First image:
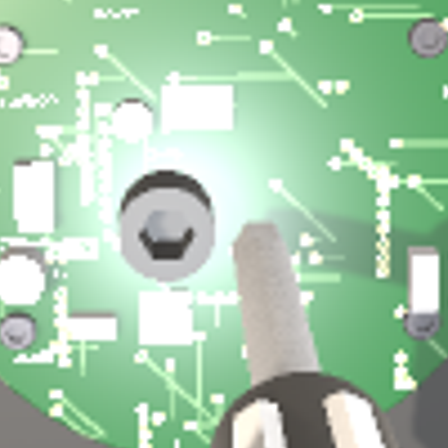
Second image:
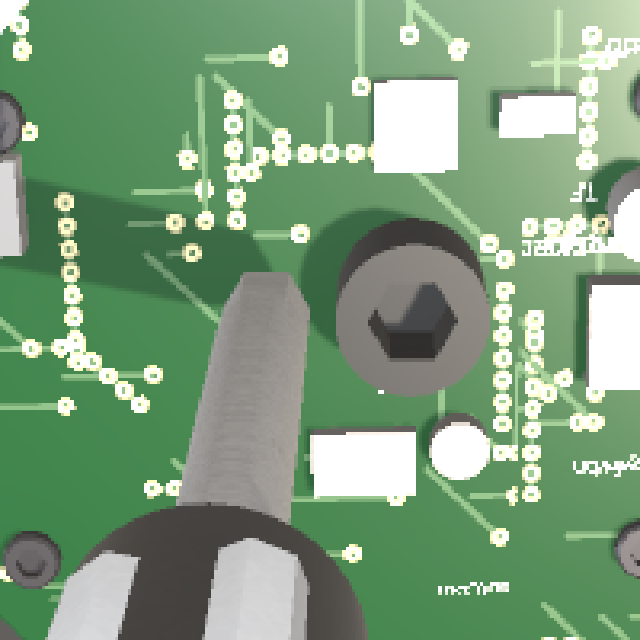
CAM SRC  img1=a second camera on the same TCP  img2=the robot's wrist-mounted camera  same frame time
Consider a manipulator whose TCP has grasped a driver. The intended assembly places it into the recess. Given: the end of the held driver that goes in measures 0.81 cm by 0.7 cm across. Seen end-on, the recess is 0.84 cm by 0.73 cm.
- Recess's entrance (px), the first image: x=166, y=235
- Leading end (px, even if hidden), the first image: x=259, y=244
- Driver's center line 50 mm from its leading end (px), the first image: x=283, y=365
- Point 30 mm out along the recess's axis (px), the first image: x=167, y=300
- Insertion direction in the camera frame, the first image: [-0.08, -0.34, 0.94]
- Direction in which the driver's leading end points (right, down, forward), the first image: [-0.08, -0.34, 0.94]
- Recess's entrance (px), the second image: x=412, y=321
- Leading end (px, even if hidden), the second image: x=266, y=308
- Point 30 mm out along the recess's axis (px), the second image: x=419, y=424
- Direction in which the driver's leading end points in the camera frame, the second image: [0.08, -0.45, 0.89]
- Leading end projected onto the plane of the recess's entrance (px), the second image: x=266, y=307
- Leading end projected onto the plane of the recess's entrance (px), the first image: x=259, y=244

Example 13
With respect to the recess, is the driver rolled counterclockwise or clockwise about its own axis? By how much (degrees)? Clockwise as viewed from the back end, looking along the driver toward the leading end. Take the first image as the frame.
Clockwise, 3°

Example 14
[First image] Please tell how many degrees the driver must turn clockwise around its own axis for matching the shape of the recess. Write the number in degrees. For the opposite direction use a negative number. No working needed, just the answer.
-3

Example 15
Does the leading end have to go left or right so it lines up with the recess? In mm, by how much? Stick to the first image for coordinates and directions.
Left, 13.2 mm

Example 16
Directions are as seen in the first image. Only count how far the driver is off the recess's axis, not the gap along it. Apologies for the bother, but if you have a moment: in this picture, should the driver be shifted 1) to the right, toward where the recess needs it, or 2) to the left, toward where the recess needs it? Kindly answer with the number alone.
2

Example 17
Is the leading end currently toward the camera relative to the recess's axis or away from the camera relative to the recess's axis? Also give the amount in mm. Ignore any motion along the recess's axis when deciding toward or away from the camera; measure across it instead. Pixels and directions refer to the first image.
Away, 2.9 mm

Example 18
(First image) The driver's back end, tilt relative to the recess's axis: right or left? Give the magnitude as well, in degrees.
0°

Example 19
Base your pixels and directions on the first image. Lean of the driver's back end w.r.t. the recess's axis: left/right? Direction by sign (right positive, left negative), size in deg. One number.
0
